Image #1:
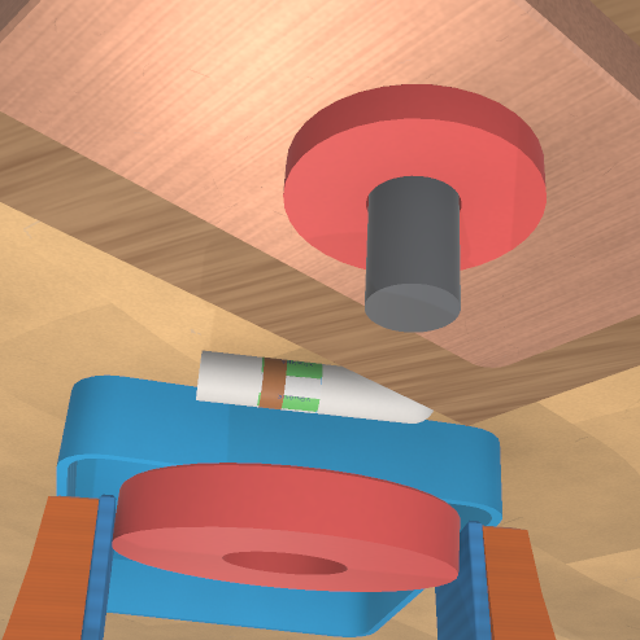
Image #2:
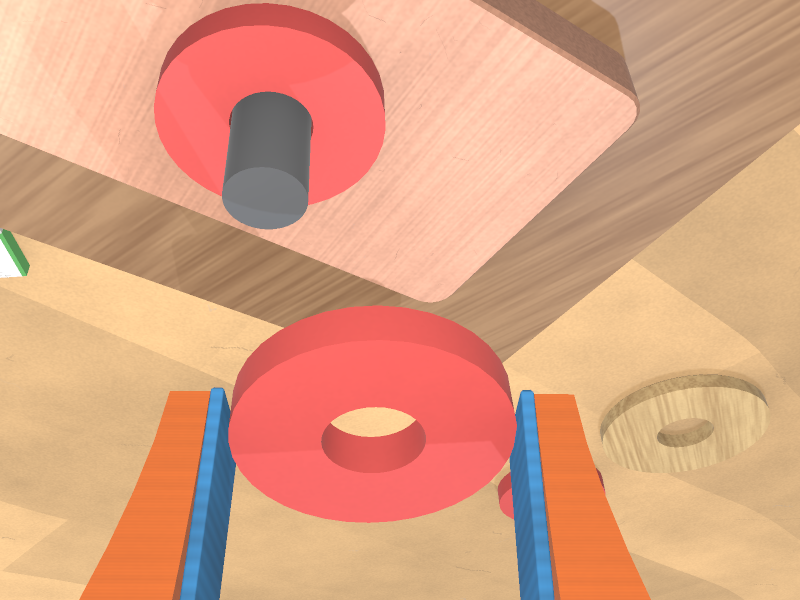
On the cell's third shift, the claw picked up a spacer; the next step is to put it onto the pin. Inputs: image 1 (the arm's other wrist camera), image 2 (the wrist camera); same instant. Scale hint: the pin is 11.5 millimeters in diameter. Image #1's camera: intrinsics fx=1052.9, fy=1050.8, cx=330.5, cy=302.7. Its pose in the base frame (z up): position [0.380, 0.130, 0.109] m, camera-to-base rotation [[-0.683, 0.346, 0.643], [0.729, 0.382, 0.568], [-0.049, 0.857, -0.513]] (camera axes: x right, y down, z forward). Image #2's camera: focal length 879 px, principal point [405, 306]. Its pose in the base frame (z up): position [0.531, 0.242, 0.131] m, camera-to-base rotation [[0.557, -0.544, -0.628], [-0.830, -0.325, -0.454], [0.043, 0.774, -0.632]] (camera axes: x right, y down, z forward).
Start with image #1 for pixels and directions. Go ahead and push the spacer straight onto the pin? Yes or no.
No. Swing the spacer's tail end 8 degrees toward the viewer, pivoting on its leading end. Move the spacer 12.3 mm to the right and 9.2 mm away from the viewer. Then slide it straight on.
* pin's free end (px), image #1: [412, 308]
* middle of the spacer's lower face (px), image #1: [290, 506]
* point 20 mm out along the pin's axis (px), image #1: [410, 465]
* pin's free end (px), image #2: [265, 199]
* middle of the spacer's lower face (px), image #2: [372, 405]
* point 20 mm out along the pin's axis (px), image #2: [255, 315]
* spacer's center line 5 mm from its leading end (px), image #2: [373, 437]
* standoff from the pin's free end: 28.7 mm
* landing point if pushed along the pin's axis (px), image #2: [368, 233]
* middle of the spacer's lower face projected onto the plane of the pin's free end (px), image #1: [307, 262]
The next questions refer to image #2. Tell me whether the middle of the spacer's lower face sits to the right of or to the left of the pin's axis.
right
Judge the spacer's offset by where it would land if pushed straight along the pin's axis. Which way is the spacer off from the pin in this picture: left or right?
right
